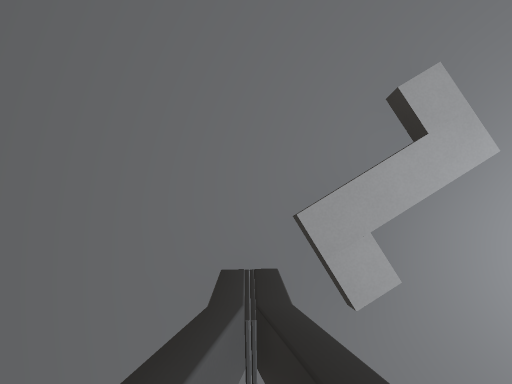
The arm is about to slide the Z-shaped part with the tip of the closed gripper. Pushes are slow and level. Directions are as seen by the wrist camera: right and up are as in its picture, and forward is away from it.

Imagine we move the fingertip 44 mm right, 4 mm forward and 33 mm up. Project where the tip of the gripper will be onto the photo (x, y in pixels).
[376, 199]

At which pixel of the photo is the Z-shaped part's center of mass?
[393, 184]

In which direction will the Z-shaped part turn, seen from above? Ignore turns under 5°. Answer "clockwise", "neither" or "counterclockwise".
neither

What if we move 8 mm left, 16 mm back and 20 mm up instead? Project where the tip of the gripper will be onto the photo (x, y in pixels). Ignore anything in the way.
[221, 242]

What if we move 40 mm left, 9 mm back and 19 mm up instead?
[121, 243]

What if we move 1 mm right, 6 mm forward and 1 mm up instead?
[253, 288]

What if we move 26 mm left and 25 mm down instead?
[173, 368]
